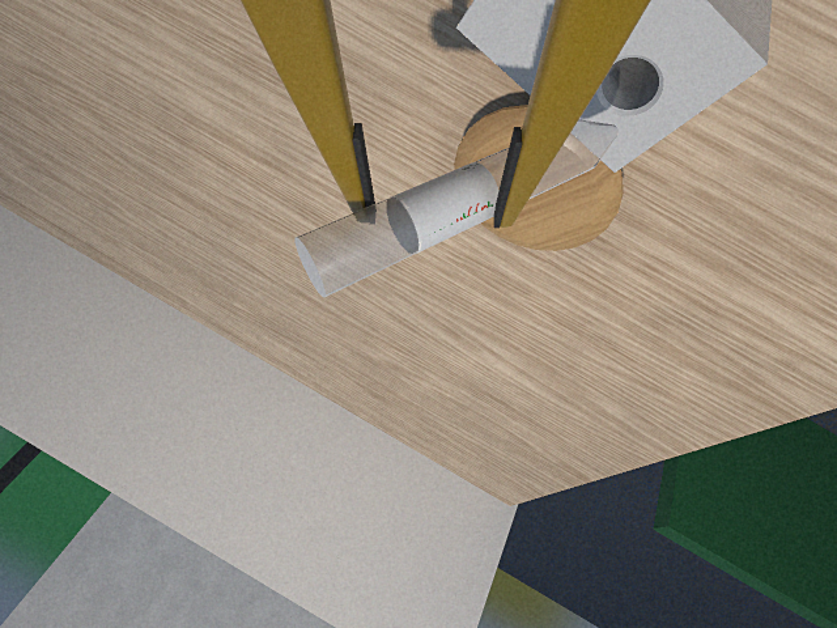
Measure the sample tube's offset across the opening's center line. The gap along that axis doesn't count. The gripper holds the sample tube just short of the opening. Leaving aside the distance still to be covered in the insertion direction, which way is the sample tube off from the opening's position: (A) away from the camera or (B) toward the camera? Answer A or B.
A

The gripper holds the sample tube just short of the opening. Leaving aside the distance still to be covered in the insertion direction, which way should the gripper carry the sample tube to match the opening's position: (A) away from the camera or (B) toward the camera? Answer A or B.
B

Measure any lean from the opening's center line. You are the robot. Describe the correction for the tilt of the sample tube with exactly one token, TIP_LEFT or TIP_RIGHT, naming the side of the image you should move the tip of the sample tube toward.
TIP_LEFT

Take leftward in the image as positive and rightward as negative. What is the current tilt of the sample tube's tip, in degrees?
-31°
